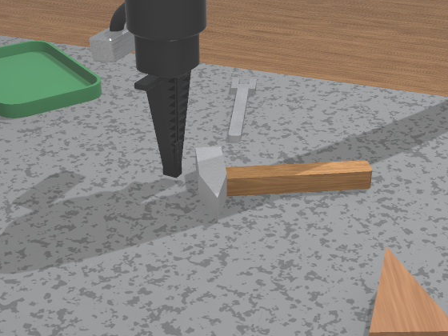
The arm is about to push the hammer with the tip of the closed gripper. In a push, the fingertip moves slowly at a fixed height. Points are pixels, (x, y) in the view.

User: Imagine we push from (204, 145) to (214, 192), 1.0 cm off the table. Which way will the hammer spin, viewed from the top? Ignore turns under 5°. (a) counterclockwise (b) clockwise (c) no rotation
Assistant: a
